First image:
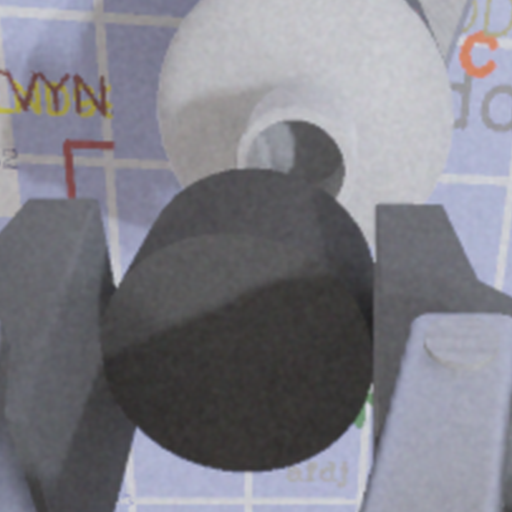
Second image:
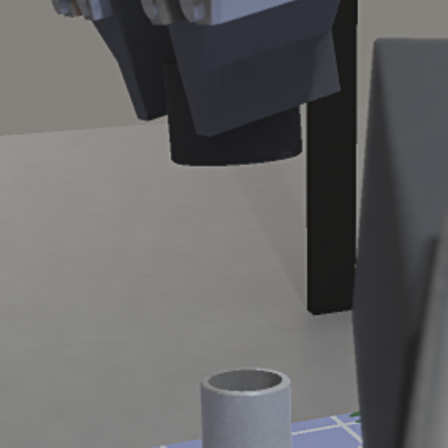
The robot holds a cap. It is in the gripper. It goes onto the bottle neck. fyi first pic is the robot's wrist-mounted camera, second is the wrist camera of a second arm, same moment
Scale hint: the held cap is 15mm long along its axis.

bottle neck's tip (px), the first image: (295,169)

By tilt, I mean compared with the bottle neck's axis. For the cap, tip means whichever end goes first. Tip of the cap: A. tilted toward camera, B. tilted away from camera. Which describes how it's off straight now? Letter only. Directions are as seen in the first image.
A

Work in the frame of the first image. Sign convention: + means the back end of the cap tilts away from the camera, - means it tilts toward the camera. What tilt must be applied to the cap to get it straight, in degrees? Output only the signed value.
-3
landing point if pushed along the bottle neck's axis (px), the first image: (288,169)
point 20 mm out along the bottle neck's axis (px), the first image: (283,220)
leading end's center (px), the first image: (260,279)
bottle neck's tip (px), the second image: (245,380)
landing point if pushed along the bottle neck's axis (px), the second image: (243,379)
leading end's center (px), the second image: (237,156)
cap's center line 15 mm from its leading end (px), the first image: (238,358)
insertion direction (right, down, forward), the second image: [0.01, 0.97, 0.23]
